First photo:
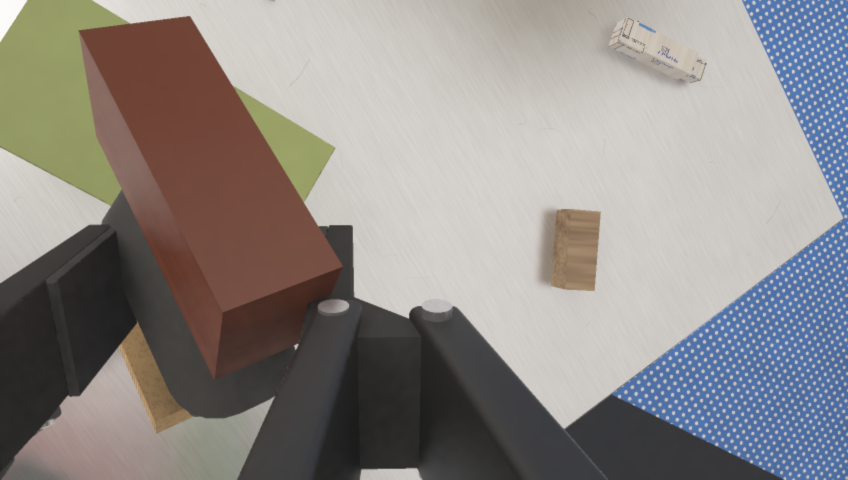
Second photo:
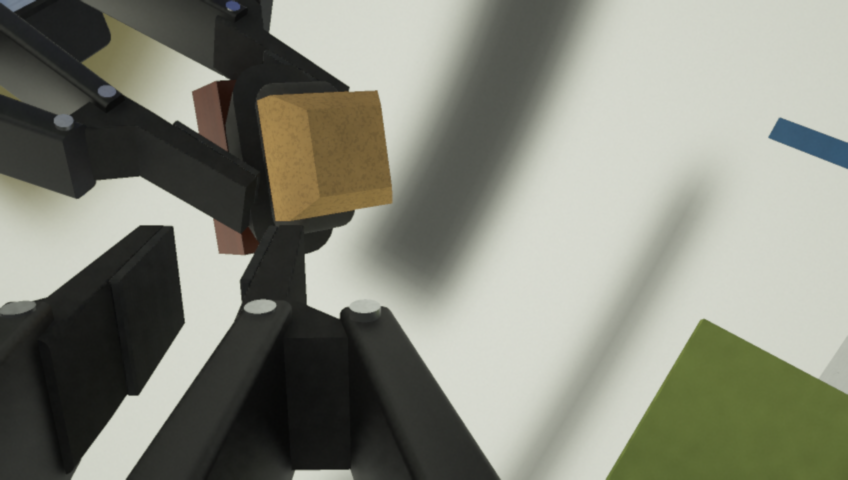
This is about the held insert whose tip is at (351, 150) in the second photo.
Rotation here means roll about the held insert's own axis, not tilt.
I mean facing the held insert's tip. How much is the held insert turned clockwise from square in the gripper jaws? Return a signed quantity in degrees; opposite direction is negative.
31.7
